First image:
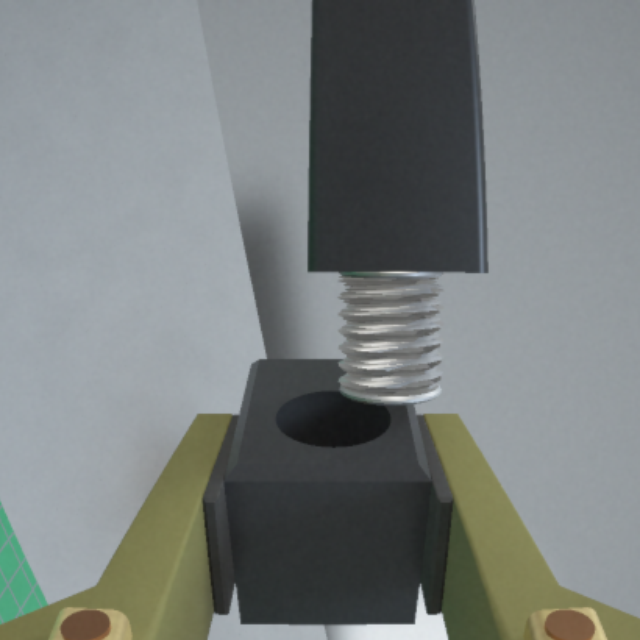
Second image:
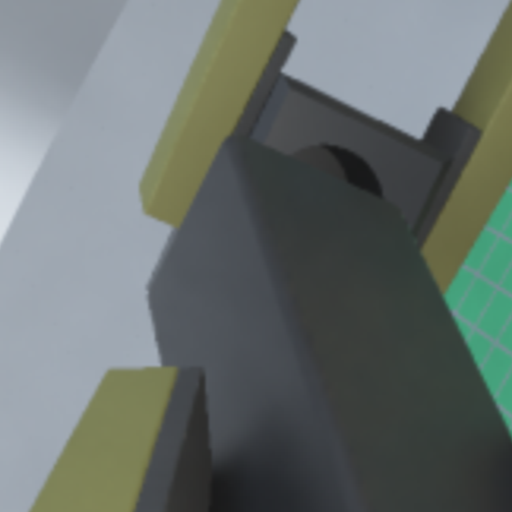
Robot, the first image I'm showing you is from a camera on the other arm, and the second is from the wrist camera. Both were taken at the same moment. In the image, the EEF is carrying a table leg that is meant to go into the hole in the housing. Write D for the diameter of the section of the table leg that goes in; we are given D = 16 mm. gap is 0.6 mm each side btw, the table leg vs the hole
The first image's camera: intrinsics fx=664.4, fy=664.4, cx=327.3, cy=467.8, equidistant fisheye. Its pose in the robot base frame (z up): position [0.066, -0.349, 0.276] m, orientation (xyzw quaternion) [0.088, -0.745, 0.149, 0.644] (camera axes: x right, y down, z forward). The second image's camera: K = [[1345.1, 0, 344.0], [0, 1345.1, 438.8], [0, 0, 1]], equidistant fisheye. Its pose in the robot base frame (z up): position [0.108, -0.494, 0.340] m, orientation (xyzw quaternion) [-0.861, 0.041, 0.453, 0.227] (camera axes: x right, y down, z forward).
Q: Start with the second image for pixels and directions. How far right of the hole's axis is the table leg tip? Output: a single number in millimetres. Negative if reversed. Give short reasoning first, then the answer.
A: Leading end at (257,208), hole at (323,206)
Gap along the axis ≈ 2.0 mm
Pushed straight in, it lands at (254,207)
Its miss has a component of 68.9 px left
Scale that way ≈ 7.22 px/mm
Offset = 68.9 / 7.22 = 9.5 mm
=> -9.5
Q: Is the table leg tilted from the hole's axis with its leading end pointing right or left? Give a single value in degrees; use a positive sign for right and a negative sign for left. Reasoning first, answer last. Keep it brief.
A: Leading end at (257,208)
50 mm back along its center line: (310,361)
If it were straight, that would be at (355,255)
The difference has a component of 41.9 px left
At about 9.87 px/mm, that's 41.9 / 9.87 = 4.2 mm
Its tail end leans asin(4.2 / 50) = 5° that way, so its leading end points right
=> 5
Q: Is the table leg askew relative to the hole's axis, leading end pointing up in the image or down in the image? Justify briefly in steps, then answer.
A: Leading end at (257,208)
50 mm back along its center line: (310,361)
If it were straight, that would be at (355,255)
The difference has a component of 106.3 px down in the image
At about 10.0 px/mm, that's 106.3 / 10.0 = 10.6 mm
Its tail end leans asin(10.6 / 50) = 12° that way, so its leading end points up in the image
=> up
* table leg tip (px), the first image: (390,393)
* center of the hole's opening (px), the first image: (333,417)
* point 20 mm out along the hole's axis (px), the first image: (333,287)
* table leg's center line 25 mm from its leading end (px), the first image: (390,226)
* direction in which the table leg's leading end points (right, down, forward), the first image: [0.02, 0.94, 0.35]
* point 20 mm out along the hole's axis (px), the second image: (362,221)
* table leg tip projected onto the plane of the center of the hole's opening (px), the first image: (389,404)
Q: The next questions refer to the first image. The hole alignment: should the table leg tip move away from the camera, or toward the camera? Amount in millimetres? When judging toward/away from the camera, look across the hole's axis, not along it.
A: 4.4 mm toward
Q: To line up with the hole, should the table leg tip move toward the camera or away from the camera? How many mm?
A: 4.4 mm toward
